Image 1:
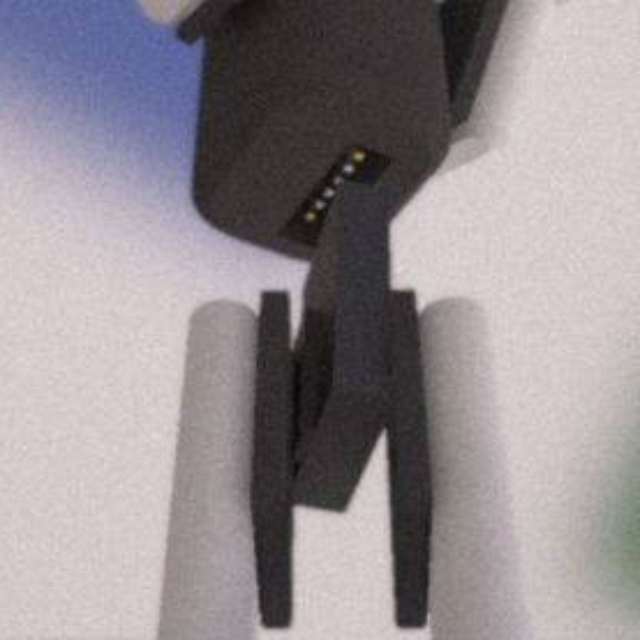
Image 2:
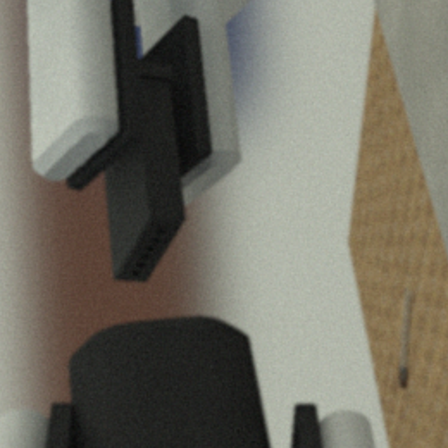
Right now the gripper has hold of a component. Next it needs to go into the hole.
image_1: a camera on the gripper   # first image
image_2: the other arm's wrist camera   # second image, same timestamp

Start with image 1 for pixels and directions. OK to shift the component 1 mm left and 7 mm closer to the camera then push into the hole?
Not yet. That move goes the wrong way. Swing the component's rear end 2.1 degrees right, pivoting on its tip. Roll it 15.7 degrees clockwise, as seen from its rear end. Move the component 1 mm left and 7 mm farther from the camera. Then push it straight in.

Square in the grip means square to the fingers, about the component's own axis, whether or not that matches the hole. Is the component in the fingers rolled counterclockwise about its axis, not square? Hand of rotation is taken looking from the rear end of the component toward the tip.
no
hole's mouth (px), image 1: (334, 198)
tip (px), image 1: (344, 238)
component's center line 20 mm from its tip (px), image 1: (339, 426)
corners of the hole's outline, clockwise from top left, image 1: (350, 141), (395, 158), (319, 250), (276, 235)
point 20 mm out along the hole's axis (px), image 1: (336, 363)
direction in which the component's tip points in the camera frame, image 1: [0.06, -0.67, 0.74]
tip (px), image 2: (148, 252)
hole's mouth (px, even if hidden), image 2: (135, 367)
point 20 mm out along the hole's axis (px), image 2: (116, 226)
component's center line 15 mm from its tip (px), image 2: (137, 151)
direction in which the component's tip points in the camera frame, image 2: [0.09, 0.87, -0.48]
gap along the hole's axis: 12 mm
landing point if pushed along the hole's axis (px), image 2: (161, 340)
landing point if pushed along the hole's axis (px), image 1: (342, 145)
